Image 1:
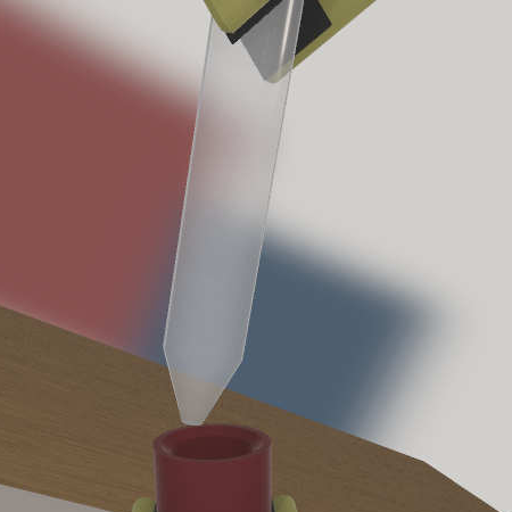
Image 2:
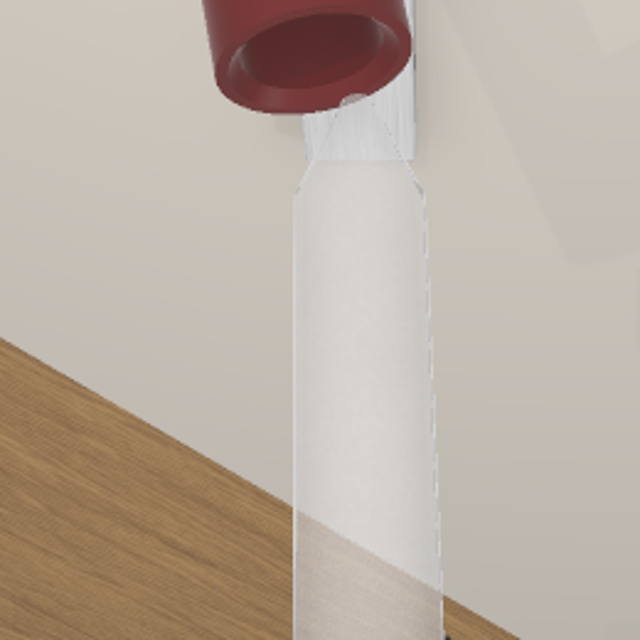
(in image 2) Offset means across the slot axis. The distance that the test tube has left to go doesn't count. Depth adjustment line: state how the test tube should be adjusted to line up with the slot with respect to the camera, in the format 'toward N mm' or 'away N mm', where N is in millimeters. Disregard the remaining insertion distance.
toward 3 mm

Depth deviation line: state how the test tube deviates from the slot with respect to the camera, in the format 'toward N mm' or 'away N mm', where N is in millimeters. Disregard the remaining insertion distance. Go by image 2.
away 3 mm

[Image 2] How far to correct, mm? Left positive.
4 mm

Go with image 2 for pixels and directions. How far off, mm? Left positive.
-4 mm

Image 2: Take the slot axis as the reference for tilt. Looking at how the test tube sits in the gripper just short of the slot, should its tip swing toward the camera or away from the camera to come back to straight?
Its tip should swing 8.4° toward the camera.

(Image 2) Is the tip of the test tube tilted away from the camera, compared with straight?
Yes

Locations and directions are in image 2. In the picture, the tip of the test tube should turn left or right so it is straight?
left

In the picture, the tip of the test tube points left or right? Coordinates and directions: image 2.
right

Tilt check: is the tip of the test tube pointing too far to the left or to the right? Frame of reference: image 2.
right
